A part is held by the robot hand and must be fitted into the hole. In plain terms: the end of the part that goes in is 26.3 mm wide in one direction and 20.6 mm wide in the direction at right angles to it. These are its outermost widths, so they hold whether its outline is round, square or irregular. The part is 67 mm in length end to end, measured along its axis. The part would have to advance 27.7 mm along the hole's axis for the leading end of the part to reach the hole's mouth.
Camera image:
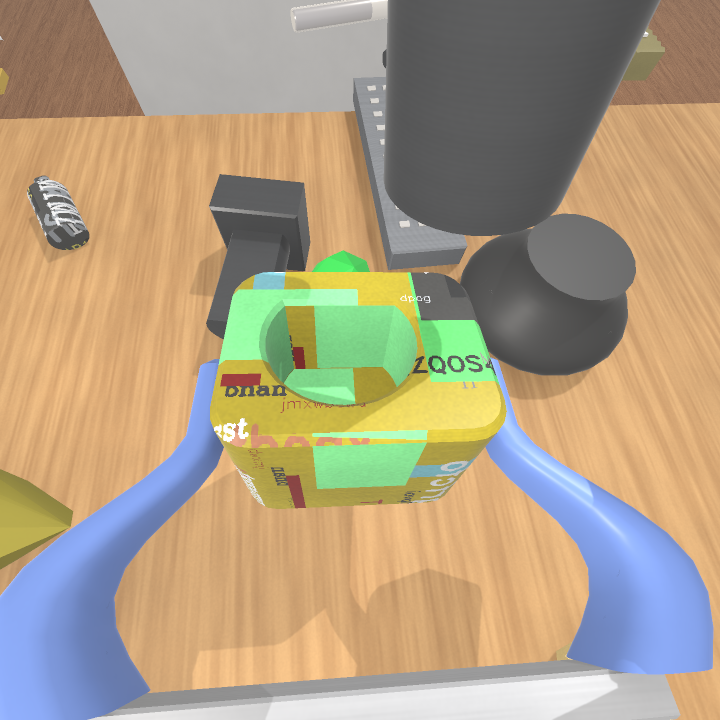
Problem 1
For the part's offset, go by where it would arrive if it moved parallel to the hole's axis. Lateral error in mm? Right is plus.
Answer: 17 mm

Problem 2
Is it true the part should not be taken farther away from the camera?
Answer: Yes

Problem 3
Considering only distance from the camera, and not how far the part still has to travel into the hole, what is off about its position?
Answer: It is too far from the camera

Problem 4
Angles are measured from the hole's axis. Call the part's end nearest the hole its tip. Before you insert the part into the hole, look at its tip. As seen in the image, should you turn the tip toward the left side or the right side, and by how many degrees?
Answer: The left side, 5 degrees

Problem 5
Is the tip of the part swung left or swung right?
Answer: It's swung right.

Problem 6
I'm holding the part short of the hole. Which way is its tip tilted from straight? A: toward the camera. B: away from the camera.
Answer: B

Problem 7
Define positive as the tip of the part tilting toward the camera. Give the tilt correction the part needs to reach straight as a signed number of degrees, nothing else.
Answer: 6

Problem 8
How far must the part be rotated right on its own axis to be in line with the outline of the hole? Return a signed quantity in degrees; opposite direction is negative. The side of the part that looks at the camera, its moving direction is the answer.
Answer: 14
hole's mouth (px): (342, 335)
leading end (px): (471, 177)
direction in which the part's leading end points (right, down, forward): [0.05, 0.52, 0.86]
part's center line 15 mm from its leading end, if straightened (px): (511, 47)
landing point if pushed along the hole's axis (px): (430, 309)
